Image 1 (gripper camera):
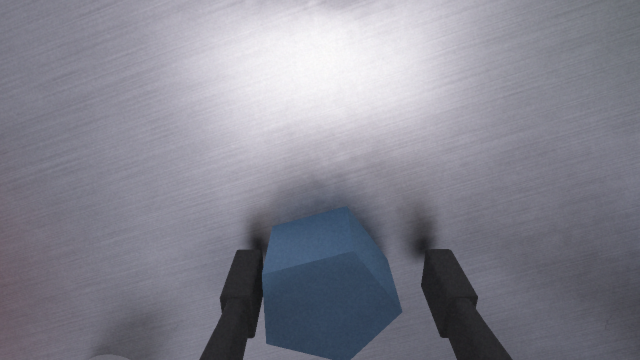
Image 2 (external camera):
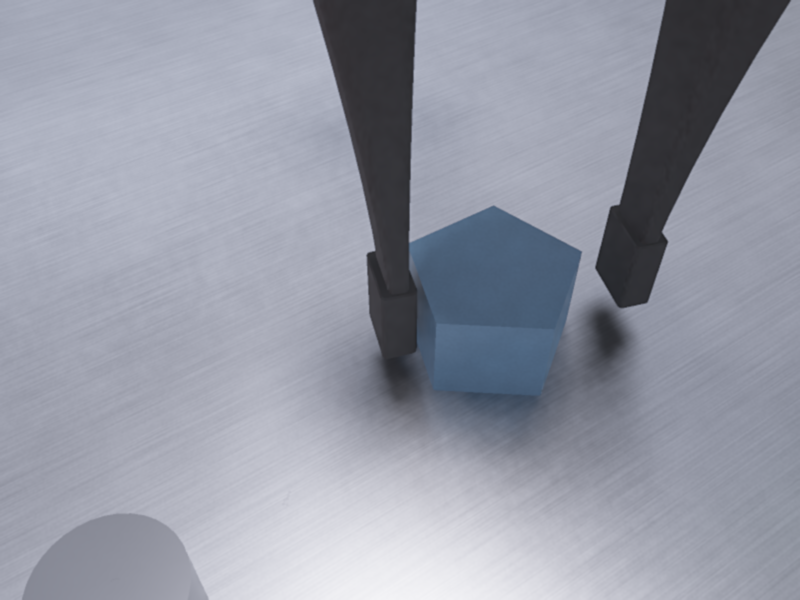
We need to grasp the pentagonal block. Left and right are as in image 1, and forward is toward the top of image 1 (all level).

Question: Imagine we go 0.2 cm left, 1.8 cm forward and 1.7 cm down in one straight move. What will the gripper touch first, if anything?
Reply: The table
